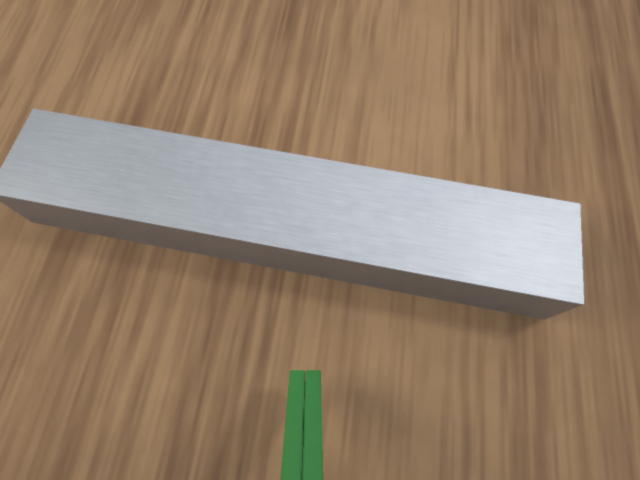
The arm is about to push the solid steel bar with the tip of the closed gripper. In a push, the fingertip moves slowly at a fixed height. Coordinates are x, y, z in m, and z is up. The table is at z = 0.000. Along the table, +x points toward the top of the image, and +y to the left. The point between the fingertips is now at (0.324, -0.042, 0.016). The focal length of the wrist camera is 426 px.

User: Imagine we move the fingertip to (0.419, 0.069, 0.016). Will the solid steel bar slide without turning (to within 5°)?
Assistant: No

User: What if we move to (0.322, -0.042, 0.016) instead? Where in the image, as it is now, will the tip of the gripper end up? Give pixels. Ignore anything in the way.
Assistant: (305, 388)

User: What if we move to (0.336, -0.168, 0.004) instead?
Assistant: (633, 351)

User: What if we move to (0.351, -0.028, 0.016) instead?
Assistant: (267, 304)
